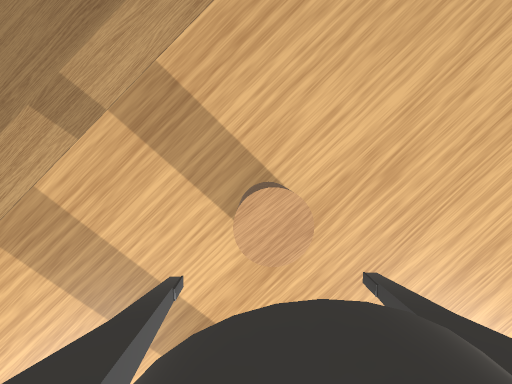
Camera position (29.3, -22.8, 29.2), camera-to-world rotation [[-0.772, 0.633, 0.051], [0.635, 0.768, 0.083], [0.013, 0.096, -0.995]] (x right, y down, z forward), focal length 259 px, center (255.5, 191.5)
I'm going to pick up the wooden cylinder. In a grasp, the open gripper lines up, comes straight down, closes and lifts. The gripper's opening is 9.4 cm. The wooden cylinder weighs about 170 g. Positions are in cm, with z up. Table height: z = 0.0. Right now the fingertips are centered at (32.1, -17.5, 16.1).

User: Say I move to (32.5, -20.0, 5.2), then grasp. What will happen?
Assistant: A finger hits the wooden cylinder on the way in.

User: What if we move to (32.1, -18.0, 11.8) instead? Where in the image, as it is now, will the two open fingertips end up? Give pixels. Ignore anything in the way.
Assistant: (195, 248) and (331, 245)
